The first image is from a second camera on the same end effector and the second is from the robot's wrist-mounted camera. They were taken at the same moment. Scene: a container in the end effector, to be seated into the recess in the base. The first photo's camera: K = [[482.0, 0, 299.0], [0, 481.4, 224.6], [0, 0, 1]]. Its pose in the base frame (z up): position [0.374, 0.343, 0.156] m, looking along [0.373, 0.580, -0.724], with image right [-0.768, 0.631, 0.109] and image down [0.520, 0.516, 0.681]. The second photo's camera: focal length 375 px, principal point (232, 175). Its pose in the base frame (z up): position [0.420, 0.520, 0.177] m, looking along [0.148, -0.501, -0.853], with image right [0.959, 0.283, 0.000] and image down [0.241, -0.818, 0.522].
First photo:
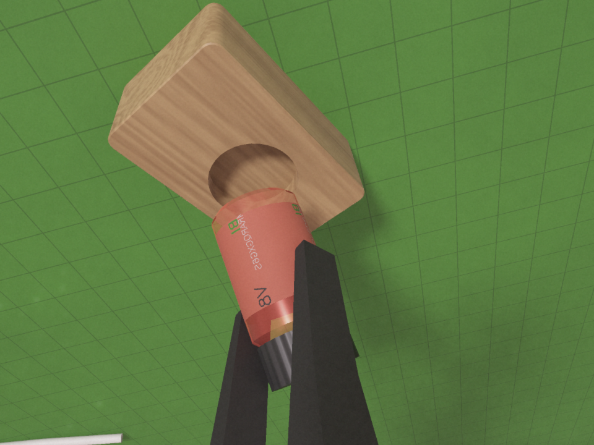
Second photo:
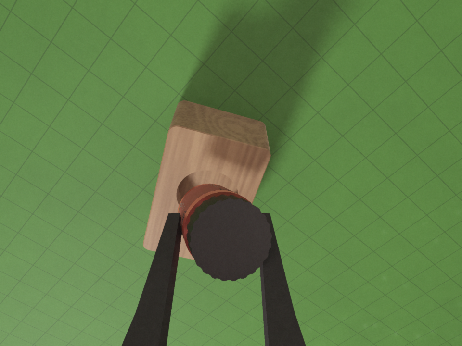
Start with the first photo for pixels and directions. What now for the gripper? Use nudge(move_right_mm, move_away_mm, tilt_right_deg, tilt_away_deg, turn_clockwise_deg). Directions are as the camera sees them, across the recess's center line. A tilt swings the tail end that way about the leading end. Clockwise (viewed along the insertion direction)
nudge(0.9, -0.4, -16, -26, 0)
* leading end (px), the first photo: (252, 207)
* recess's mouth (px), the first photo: (253, 181)
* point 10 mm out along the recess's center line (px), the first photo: (255, 201)
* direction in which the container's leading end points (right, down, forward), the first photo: [-0.36, -0.88, 0.31]
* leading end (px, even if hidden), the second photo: (207, 213)
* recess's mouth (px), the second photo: (207, 196)
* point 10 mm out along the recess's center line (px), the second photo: (206, 209)
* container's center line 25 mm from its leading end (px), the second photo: (216, 223)
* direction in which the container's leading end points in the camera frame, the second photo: [-0.20, -0.06, 0.98]
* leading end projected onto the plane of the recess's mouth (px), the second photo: (209, 197)
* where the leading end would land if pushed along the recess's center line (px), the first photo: (251, 182)

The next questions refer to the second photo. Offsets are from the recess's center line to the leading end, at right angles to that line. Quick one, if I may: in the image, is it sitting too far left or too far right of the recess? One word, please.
right
